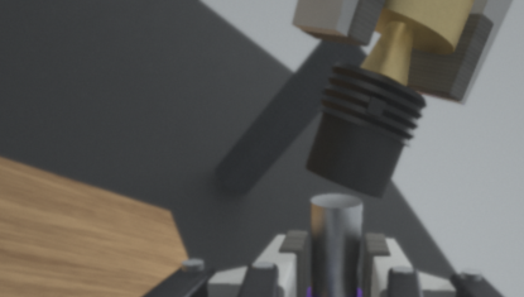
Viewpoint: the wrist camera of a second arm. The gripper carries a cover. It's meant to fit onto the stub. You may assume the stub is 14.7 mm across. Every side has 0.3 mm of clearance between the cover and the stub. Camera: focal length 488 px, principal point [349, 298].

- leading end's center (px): [344, 182]
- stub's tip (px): [336, 200]
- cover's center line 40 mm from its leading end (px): [398, 35]
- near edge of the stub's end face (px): [336, 208]
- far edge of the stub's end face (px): [337, 194]
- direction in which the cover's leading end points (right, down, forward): [-0.35, 0.89, 0.29]
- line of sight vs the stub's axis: 74.5°
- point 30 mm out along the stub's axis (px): [339, 85]
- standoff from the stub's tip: 4.7 mm
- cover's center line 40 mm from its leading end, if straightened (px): [349, 20]
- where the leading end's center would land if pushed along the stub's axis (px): [343, 199]
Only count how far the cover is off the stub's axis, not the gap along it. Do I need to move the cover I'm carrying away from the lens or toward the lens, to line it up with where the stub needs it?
I need to move it toward the lens.
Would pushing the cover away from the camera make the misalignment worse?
Yes
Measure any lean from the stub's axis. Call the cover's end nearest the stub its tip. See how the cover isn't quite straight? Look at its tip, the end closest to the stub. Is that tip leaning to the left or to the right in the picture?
Left
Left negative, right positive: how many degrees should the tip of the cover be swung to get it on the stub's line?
18.6°
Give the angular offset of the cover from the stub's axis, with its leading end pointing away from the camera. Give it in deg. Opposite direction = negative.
-8.5
